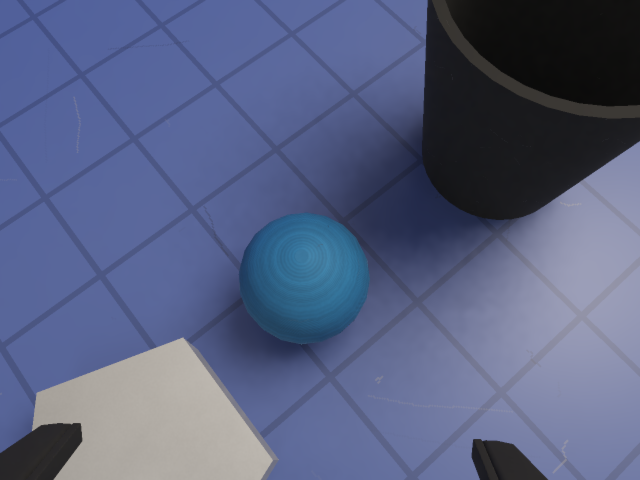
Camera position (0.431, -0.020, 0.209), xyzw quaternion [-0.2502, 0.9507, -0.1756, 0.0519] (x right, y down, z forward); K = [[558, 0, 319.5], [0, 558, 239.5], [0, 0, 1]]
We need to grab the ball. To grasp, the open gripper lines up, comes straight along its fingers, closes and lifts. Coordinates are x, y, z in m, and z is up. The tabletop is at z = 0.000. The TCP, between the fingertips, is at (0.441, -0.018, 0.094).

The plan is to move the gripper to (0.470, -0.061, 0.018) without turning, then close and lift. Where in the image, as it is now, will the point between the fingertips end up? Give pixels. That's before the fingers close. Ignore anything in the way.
(287, 288)

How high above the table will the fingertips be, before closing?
0.018 m

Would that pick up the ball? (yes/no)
yes

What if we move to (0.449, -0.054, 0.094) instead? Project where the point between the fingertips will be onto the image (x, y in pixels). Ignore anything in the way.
(328, 267)
